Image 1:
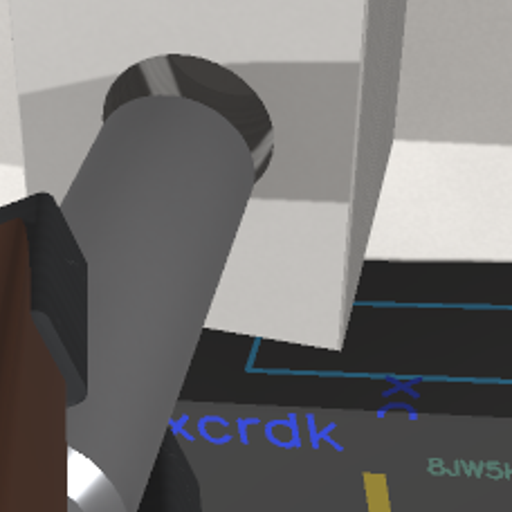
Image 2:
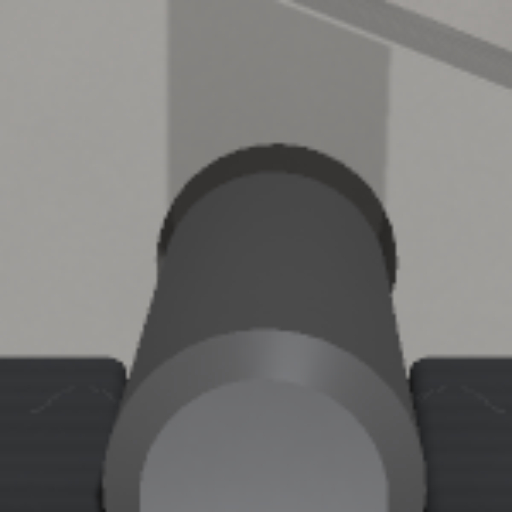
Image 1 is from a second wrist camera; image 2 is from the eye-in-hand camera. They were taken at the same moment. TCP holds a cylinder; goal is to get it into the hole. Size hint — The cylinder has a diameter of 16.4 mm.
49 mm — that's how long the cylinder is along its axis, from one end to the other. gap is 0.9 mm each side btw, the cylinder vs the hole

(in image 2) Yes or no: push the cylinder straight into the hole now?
Yes. It's lined up and straight, so slide it straight in.
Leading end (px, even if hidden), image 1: (179, 153)
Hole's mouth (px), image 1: (186, 131)
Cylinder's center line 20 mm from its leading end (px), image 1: (124, 276)
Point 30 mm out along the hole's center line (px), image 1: (101, 317)
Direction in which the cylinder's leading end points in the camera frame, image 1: [0.29, -0.58, 0.76]
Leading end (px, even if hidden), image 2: (274, 276)
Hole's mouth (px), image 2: (276, 262)
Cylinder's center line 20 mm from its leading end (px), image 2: (270, 346)
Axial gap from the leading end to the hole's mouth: 4.0 mm
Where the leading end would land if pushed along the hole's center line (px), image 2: (274, 265)
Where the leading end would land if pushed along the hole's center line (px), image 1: (188, 132)
